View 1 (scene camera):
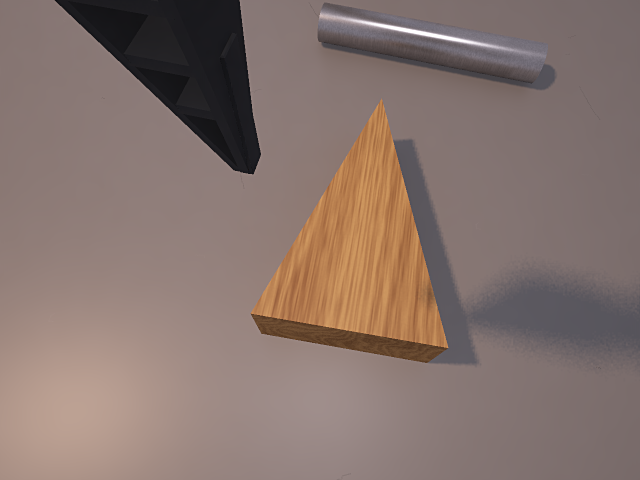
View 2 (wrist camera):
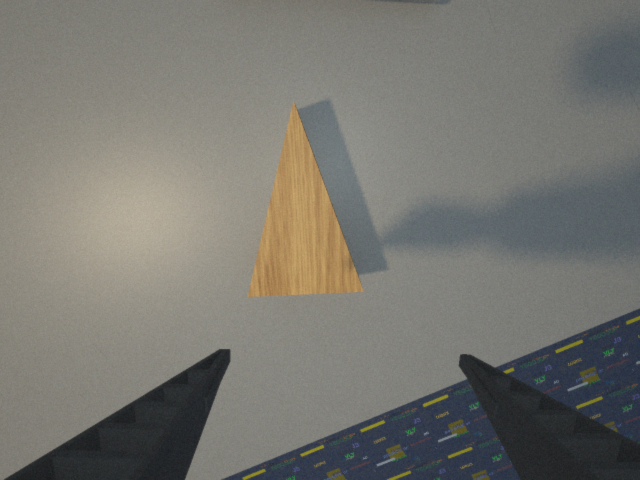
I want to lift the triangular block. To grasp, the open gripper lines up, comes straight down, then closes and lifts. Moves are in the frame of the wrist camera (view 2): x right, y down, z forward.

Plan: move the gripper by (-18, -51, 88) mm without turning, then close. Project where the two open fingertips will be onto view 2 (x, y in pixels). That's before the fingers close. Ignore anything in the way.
(239, 224) and (372, 227)

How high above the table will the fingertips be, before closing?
10 mm

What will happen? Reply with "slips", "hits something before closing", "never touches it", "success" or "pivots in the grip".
success

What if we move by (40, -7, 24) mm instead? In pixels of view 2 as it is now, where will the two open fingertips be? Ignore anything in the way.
(338, 320) and (529, 324)

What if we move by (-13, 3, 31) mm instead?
(219, 337) and (402, 341)
